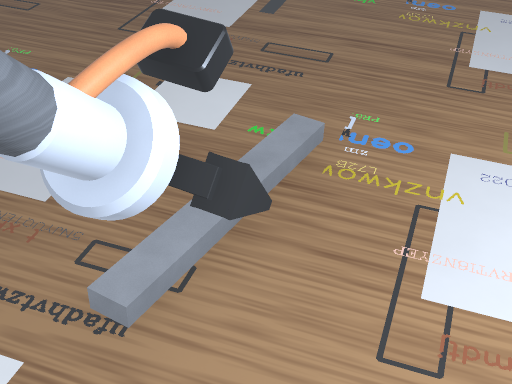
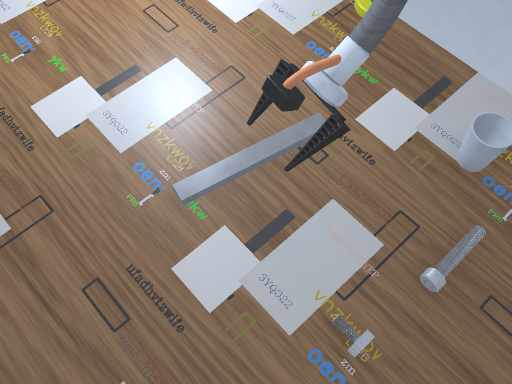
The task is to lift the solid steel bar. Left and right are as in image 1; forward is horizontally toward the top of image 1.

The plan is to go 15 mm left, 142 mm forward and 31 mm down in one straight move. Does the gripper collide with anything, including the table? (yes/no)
yes
